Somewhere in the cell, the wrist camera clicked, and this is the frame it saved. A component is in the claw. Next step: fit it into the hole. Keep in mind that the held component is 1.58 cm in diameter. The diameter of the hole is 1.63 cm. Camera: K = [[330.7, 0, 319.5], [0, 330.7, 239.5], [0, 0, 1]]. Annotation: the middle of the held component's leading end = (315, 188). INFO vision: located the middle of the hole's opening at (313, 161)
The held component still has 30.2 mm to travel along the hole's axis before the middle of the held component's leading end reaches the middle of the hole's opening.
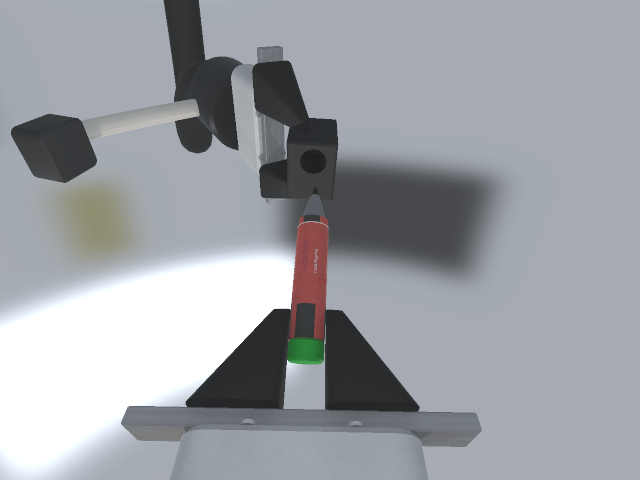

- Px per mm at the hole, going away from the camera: 1.5
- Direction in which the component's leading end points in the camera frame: [0.04, -0.89, 0.45]
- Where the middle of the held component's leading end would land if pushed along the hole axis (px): (316, 161)
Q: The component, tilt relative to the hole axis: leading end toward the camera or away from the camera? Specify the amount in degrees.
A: 22° toward
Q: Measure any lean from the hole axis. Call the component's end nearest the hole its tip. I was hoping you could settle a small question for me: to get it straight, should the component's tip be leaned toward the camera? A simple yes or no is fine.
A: No
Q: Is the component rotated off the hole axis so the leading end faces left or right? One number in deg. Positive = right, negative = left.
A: 1
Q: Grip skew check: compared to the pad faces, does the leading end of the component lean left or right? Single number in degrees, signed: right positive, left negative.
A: 1
